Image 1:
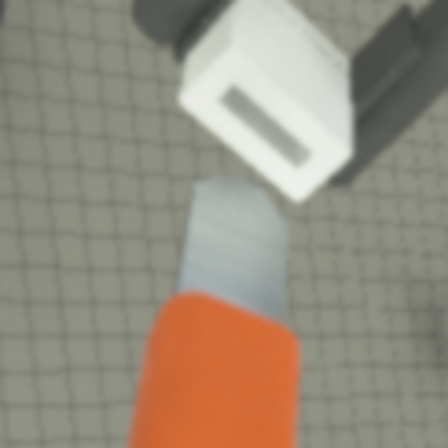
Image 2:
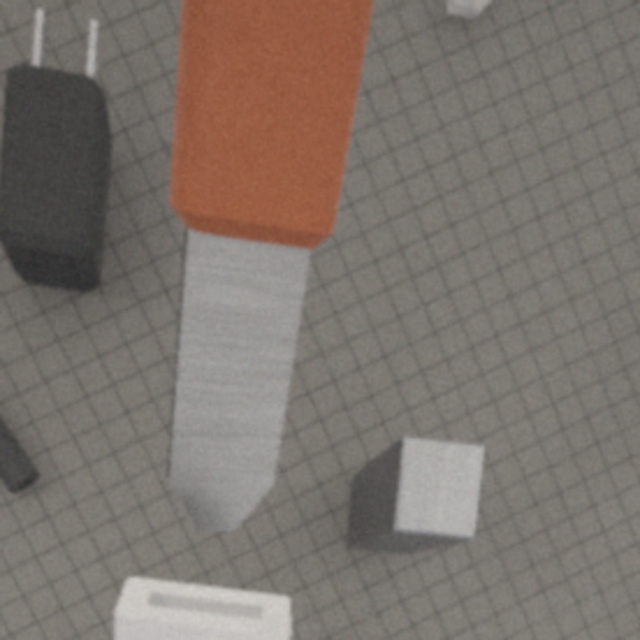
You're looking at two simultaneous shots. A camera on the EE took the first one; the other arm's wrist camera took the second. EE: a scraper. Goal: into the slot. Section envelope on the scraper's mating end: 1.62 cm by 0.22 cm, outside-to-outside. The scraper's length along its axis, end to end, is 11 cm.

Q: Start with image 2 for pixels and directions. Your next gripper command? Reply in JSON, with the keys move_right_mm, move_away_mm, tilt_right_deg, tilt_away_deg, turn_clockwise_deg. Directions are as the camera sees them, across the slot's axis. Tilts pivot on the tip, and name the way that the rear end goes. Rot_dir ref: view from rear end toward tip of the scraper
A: {"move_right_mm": -0.2, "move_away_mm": -4.9, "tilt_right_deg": -1, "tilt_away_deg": 1, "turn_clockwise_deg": 17}
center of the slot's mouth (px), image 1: (266, 128)
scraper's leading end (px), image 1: (242, 183)
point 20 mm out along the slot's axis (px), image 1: (260, 195)
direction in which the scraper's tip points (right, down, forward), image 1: [0.02, -0.72, 0.70]
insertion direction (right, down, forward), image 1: [0.02, -0.74, 0.68]
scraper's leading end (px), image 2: (214, 529)
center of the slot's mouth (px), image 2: (206, 605)
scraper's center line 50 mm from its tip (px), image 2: (260, 140)
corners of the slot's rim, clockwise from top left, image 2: (150, 592), (263, 606), (263, 619), (146, 605)
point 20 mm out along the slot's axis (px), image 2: (217, 485)
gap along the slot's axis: 11.1 mm
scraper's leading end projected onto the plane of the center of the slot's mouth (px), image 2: (208, 591)
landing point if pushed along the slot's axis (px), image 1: (246, 146)

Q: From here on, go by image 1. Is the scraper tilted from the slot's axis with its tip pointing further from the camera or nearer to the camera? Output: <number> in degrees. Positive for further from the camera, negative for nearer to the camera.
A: 1.4
